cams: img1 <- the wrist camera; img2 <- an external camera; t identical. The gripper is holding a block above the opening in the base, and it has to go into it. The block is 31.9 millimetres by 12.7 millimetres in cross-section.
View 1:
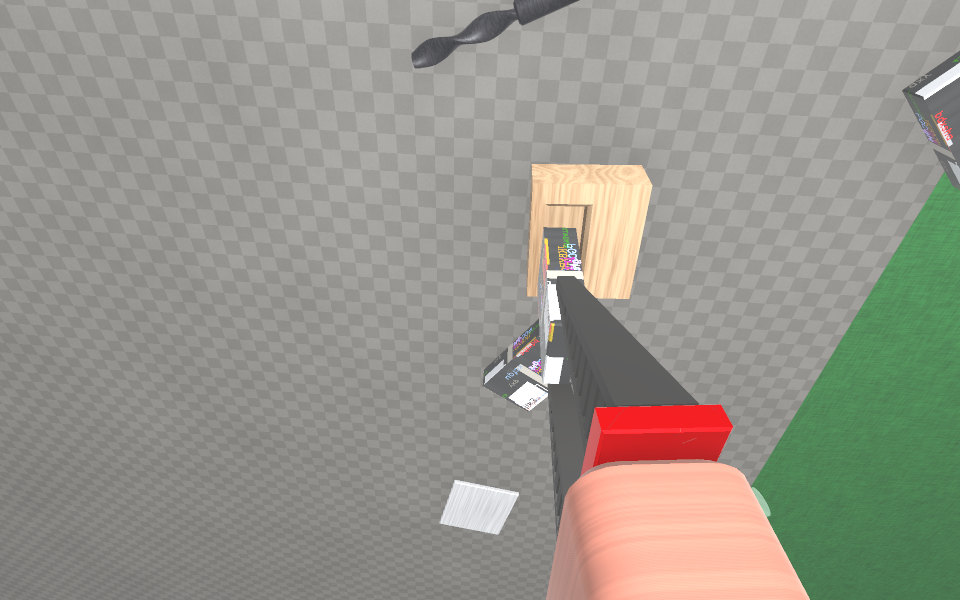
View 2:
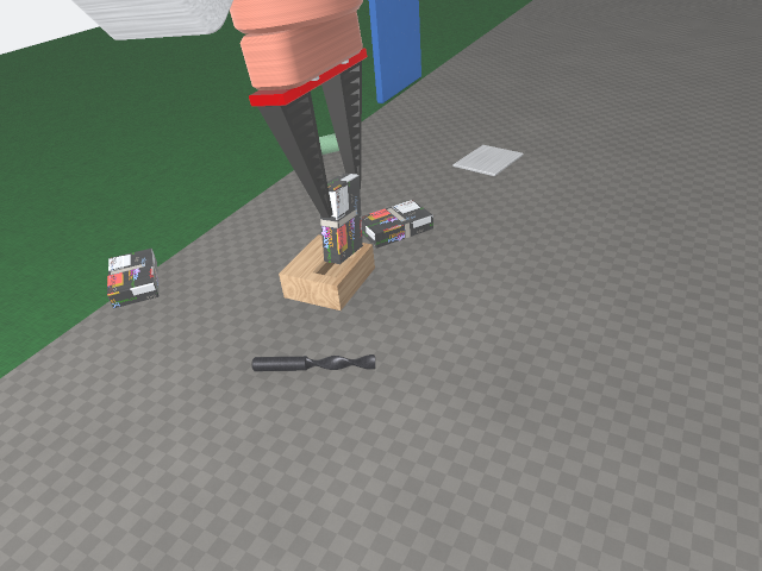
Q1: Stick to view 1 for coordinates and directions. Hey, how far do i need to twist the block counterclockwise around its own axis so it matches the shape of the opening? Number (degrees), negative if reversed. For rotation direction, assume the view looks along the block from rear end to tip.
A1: +1
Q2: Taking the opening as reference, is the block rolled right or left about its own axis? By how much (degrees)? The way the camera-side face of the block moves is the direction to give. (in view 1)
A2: 1 degree right
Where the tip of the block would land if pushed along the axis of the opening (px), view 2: x=344, y=258
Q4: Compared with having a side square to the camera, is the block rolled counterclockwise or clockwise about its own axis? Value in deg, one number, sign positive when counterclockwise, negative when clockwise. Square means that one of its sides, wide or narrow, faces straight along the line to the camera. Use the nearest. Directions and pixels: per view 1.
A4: -10
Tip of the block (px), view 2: x=344, y=254
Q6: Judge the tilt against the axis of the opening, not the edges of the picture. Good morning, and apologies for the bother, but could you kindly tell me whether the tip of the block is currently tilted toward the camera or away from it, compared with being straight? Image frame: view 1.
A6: Toward
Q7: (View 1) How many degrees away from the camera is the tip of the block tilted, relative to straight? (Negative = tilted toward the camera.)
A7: -8°
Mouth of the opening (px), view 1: x=564, y=246
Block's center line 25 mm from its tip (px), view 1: x=559, y=299
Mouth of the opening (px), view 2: x=337, y=260
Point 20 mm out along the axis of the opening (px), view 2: x=333, y=235
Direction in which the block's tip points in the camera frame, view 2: [0.03, 0.88, 0.47]
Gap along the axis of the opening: 3.3 mm
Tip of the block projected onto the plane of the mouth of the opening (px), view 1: x=555, y=253
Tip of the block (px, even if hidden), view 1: x=555, y=258
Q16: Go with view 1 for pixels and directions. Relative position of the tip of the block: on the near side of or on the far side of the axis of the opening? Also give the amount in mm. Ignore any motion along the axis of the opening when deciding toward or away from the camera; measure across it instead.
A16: 3.1 mm to the far side
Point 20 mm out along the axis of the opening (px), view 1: x=568, y=272
